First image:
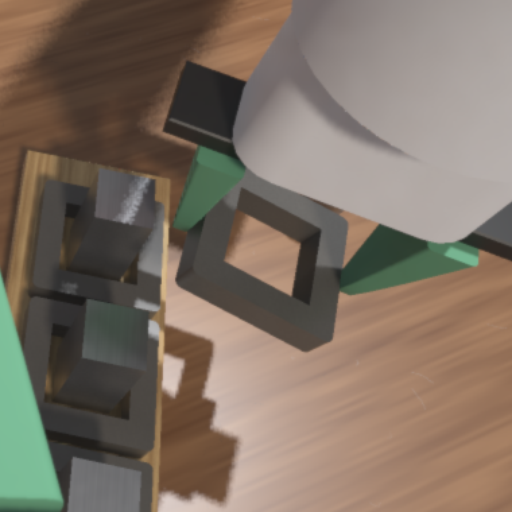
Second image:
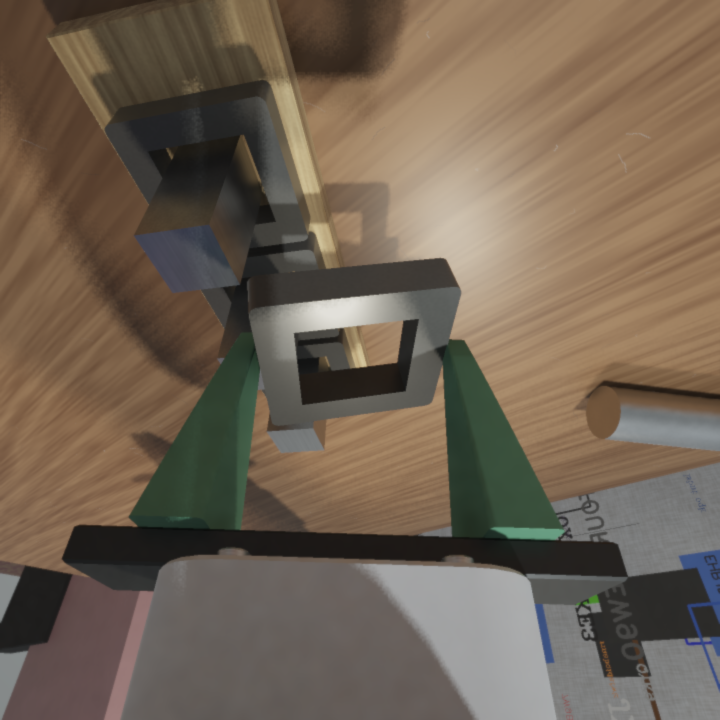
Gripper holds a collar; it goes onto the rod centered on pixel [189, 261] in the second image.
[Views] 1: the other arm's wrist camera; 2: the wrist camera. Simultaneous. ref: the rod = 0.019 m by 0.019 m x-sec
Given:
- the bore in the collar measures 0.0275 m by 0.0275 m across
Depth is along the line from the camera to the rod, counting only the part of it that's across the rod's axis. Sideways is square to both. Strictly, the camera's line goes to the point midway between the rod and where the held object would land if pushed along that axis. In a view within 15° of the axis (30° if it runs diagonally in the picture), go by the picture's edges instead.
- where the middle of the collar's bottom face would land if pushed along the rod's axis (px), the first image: [238, 275]
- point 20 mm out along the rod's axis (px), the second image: [167, 321]
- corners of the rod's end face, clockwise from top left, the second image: [133, 235], [209, 224], [239, 284], [172, 293]

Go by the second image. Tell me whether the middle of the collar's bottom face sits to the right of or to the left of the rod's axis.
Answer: right

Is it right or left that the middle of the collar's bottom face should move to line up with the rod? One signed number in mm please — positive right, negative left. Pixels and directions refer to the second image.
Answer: -41.8

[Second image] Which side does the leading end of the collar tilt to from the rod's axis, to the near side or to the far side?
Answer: far side

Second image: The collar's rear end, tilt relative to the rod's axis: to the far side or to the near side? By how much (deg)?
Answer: 5° to the near side

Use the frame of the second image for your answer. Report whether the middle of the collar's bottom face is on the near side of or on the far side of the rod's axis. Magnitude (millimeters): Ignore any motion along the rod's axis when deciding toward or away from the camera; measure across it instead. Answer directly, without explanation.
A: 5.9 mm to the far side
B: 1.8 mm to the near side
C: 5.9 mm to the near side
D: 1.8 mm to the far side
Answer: D
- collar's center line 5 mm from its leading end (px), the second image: [352, 349]
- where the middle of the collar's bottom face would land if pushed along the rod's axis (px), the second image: [350, 301]
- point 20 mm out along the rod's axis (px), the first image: [144, 164]

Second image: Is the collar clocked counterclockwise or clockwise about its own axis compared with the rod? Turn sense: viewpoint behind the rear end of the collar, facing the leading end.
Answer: clockwise

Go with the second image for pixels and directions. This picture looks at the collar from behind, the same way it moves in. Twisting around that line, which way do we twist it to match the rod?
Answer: Counterclockwise.
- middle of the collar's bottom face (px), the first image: [254, 258]

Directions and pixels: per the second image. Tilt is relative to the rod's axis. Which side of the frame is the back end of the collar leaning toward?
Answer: Right

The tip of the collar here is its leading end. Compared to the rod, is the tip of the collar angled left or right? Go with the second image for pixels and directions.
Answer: Left.
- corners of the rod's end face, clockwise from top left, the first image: [99, 168], [155, 179], [153, 229], [94, 216]
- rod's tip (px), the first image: [125, 198]
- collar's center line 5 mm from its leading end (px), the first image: [264, 251]
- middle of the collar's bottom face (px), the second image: [349, 334]

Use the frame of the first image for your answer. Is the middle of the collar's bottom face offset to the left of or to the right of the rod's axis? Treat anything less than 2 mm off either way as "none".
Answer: right
